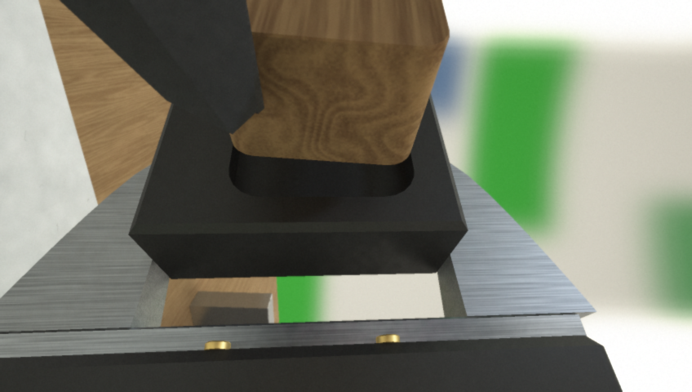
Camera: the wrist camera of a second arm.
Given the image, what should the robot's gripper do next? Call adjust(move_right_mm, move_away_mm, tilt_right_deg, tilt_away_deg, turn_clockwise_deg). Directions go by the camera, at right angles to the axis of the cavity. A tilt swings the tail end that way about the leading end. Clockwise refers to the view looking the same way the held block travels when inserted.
adjust(-1.4, -0.4, 0, 0, -5)

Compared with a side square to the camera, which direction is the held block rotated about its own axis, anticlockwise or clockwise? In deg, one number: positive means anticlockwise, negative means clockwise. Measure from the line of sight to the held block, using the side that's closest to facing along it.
-2
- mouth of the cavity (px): [322, 104]
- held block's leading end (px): [328, 77]
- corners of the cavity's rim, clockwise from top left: [251, 37], [388, 42], [419, 196], [223, 197]
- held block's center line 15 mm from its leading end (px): [330, 20]
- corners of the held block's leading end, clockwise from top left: [267, 12], [398, 24], [412, 167], [226, 154]
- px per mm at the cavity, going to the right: 3.6
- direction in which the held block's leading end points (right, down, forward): [-0.07, 0.56, 0.83]
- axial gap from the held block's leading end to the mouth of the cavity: 9 mm
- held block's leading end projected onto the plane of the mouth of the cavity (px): [327, 104]
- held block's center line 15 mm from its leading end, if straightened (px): [330, 20]
